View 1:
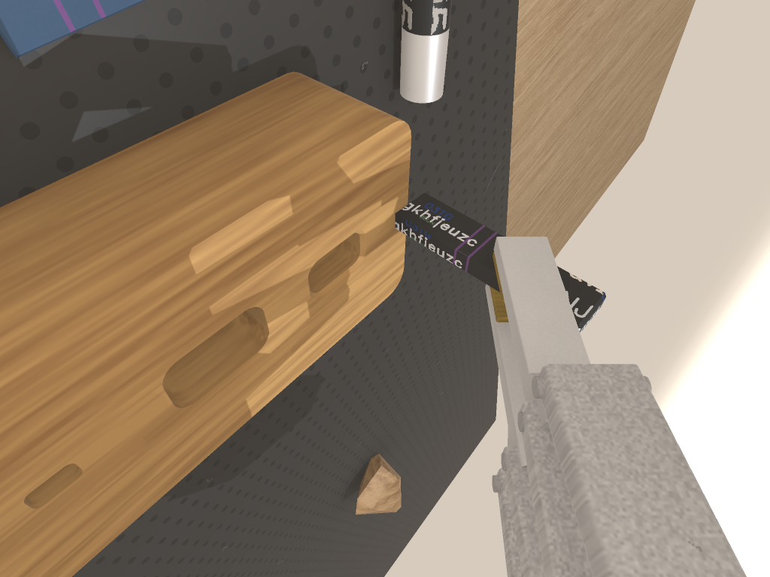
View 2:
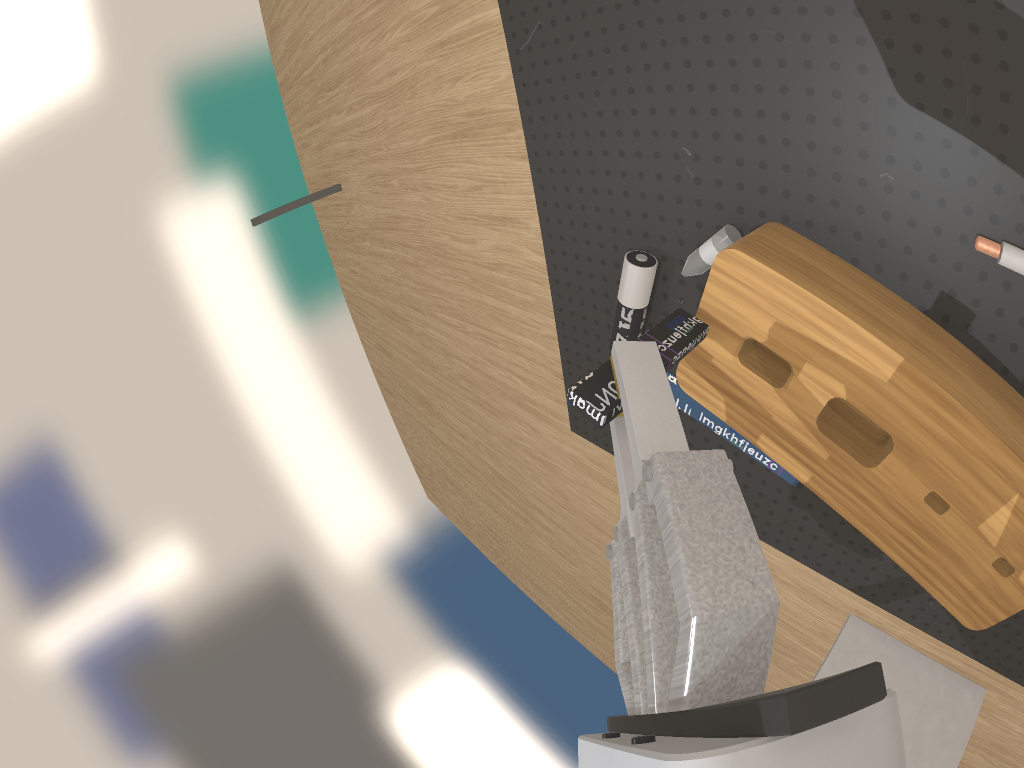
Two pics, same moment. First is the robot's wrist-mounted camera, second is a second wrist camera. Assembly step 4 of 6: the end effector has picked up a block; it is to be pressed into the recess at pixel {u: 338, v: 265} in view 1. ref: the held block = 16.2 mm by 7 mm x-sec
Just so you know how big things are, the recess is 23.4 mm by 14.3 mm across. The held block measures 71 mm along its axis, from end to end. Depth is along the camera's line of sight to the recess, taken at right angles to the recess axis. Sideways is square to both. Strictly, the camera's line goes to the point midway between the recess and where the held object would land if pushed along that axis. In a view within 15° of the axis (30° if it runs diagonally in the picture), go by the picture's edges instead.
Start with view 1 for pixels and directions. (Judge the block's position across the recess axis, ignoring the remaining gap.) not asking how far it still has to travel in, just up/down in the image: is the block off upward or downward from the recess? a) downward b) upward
b
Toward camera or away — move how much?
21 mm toward the camera.
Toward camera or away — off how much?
21 mm away from the camera.
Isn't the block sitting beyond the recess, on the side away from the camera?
Yes
